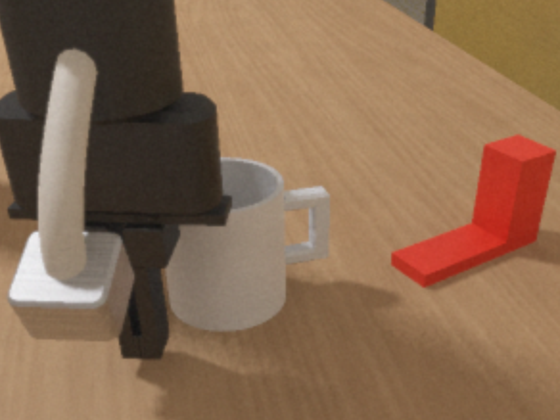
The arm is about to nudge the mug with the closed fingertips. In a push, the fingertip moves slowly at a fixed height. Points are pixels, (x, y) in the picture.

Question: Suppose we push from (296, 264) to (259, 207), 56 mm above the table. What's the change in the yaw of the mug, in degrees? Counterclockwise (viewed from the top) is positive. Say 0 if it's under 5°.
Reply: 33
